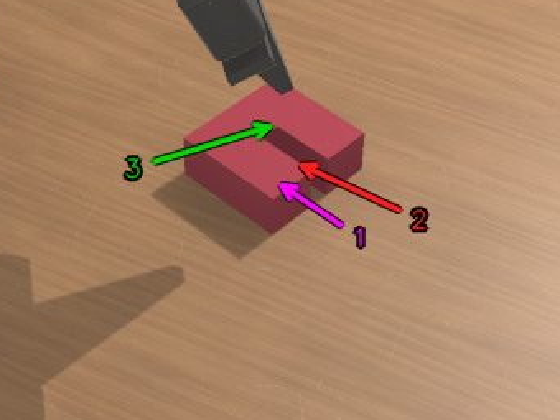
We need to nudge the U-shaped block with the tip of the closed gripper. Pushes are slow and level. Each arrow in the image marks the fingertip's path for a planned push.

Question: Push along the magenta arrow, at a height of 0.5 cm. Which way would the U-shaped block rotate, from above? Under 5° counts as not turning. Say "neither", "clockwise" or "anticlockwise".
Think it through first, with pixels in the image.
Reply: The push goes from (340, 225) to (282, 185).
In the image, it goes mostly left.
The center of mass is at (271, 152). Projected to the push's height, it's at (271, 163).
The push's line passes below the center of mass.
Pushing left, below the center of mass, turns it clockwise.
Answer: clockwise
